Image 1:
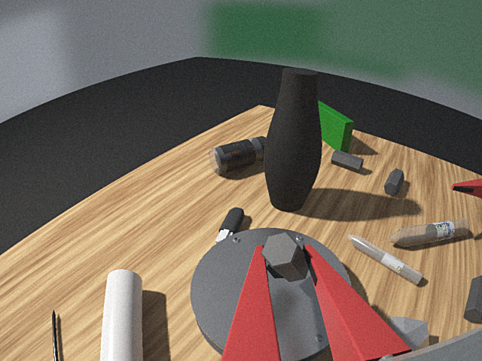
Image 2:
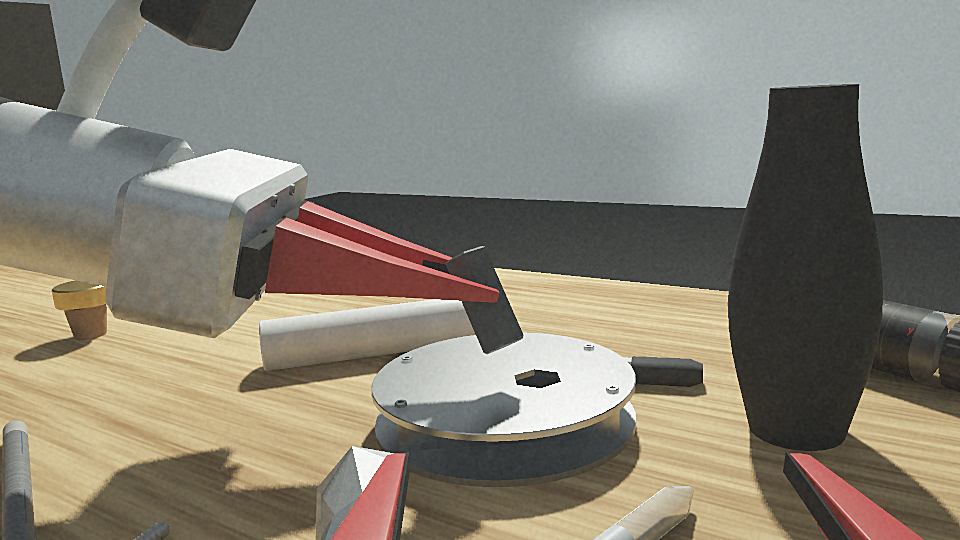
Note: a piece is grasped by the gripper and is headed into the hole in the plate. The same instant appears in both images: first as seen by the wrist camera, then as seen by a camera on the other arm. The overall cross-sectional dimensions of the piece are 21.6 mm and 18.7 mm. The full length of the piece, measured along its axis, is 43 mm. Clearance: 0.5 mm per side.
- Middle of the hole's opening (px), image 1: (280, 267)
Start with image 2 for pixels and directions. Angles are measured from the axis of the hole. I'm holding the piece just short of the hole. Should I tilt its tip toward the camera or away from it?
Away from the camera.
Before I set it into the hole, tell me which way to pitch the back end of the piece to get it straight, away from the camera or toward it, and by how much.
Toward the camera by 22°
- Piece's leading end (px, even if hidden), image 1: (295, 267)
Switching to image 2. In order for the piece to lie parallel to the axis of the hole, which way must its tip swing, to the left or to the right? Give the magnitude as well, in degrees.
Left, 21°
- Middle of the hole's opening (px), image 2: (537, 378)
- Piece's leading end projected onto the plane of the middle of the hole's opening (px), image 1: (291, 282)
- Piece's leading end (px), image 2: (504, 346)
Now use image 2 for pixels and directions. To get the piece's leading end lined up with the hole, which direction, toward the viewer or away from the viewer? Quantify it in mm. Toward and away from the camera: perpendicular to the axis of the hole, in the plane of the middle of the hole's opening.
Away, 8 mm
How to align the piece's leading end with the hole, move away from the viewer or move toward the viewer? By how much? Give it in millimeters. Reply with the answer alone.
Away, 8 mm
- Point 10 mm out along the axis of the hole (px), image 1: (282, 259)
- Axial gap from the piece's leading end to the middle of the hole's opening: 19 mm
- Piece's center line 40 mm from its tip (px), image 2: (468, 262)
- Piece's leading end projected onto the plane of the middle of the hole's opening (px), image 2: (506, 386)
